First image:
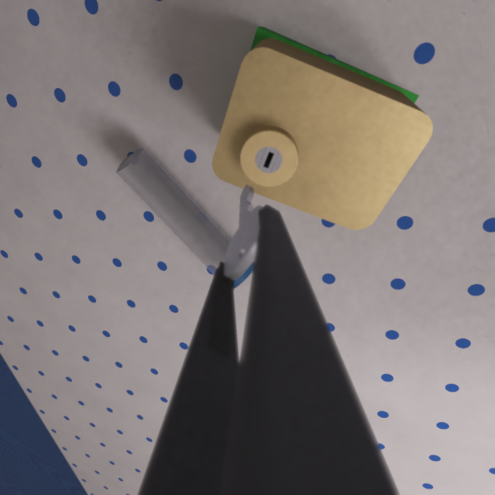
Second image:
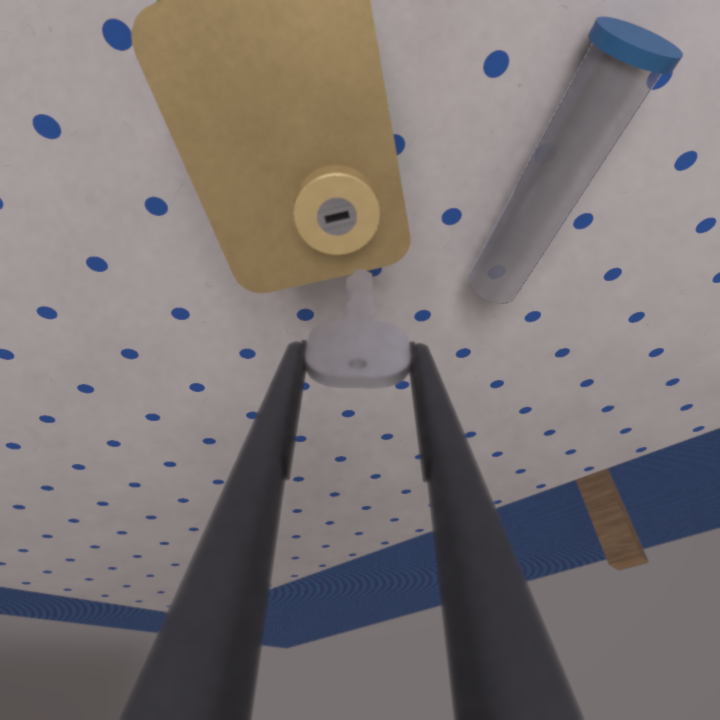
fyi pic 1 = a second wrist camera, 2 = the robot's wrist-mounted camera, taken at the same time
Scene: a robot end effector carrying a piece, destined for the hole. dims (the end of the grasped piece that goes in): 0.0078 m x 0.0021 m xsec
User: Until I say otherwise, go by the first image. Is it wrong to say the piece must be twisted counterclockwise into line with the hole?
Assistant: No
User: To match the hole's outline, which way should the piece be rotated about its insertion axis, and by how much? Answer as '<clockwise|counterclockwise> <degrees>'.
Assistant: counterclockwise 13
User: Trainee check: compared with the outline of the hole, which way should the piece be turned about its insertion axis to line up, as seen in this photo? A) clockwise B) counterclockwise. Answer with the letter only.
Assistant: B
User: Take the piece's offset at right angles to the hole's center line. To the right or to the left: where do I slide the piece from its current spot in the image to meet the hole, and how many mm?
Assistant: To the right, 6.8 mm
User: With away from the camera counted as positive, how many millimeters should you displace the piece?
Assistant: -3.9 mm
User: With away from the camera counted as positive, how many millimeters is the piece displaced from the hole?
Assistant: 3.9 mm
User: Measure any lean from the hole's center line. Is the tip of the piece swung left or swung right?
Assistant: It's swung left.
